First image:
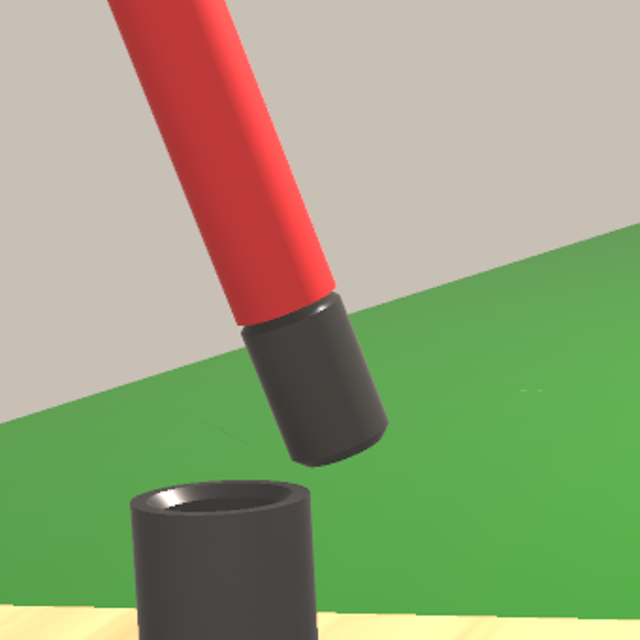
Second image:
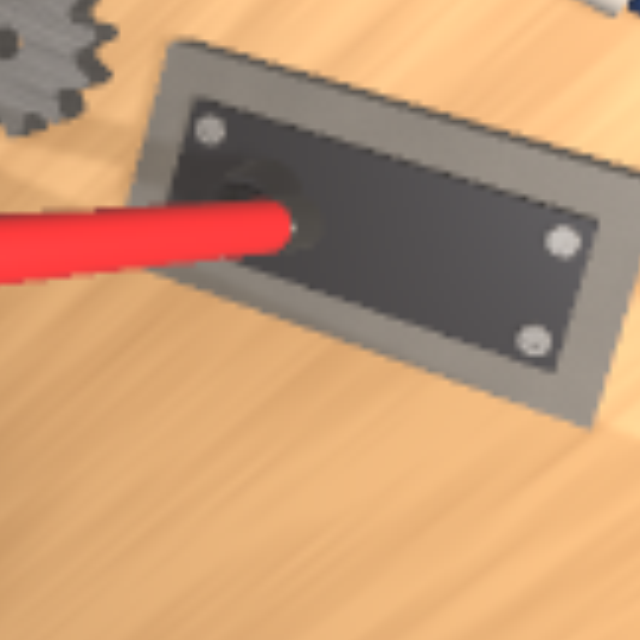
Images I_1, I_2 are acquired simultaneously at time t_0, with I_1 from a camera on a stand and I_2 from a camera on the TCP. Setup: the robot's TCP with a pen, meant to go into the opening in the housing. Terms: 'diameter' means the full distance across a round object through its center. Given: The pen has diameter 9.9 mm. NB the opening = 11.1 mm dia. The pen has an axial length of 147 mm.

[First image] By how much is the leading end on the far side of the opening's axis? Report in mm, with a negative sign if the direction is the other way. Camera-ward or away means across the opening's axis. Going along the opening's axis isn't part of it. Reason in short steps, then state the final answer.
The first image: leading end at [343, 449], opening at [220, 497]
The second image: leading end at [303, 222], opening at [238, 216]
Let g be the gap along the axis, d the offset away from the first image's camera, and s the offset to the right in the first image
s ≈ 11.6 mm
In the first image it looks 3.7 mm out along the axis: 0.98 g + 0.19 d = 3.7
In the second image it looks -9.0 mm out along the axis: 0.26 g - 0.89 d - 0.37 s = -9.0
Solving: g = 2.6 mm, d = 6.1 mm
Answer: 6.1
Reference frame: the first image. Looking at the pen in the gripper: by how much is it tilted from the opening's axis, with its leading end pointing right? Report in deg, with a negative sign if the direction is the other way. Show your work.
Leading end at [343, 449]
30 mm back along its center line: [225, 150]
If it were straight, that would be at [327, 127]
The difference has a component of 102.7 px left
At about 10.96 px/mm, that's 102.7 / 10.96 = 9.4 mm
Its back end leans asin(9.4 / 30) = 18° that way, so its leading end points right
Answer: 18
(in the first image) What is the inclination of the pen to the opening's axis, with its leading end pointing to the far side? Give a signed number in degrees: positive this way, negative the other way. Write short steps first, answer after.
If it were straight, the pen would be seen about 80° from end-on
It's seen about 77° from end-on
Its back end leans 80 - 77 = 3° to the near side, so its leading end points to the far side
Answer: 3
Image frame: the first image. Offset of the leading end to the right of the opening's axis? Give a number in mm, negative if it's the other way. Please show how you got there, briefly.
Leading end at [343, 449], opening at [220, 497]
Gap along the axis ≈ 2.7 mm
Pushed straight in, it lands at [345, 477]
Its miss has a component of 125.9 px right
Scale that way ≈ 10.84 px/mm
Offset = 125.9 / 10.84 = 11.6 mm
Answer: 11.6
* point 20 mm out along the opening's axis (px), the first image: [207, 278]
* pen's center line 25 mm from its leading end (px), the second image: [239, 228]
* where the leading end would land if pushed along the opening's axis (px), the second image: [305, 220]
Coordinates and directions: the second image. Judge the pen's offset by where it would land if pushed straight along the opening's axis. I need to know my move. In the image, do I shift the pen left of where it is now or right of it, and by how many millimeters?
Left of it, 13.1 mm
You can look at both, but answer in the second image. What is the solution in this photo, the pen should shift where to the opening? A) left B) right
A
